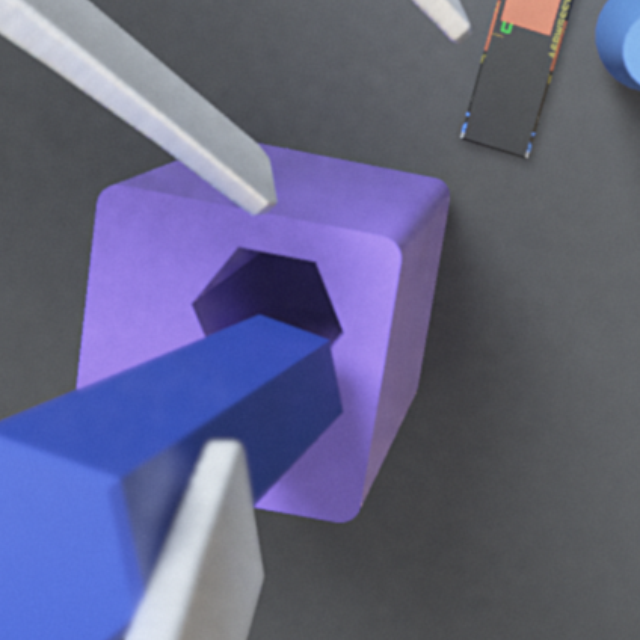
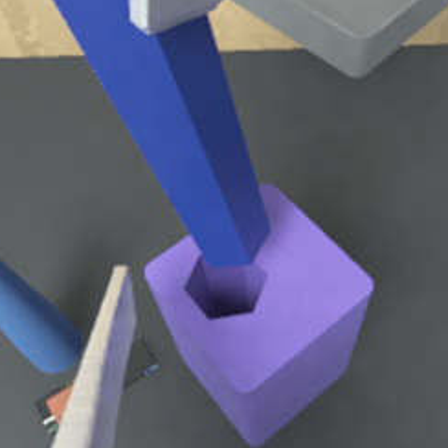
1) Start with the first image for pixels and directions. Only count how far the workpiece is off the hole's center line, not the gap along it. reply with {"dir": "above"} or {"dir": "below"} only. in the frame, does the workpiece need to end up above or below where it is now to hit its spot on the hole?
{"dir": "above"}
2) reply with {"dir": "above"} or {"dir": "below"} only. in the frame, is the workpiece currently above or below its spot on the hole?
{"dir": "below"}
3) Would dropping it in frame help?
No
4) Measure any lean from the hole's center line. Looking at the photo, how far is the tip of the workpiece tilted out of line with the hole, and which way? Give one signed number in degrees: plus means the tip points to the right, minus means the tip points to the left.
-2°
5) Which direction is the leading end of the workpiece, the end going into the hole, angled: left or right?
left
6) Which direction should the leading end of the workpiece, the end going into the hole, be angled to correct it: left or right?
right
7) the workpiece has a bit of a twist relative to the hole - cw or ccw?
cw
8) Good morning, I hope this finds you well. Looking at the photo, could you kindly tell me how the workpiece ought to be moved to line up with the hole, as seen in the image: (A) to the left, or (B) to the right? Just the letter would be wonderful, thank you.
A
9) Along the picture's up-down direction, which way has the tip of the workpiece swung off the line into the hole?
Downward
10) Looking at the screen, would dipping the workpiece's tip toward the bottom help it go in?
No
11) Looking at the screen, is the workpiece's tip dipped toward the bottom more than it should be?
Yes
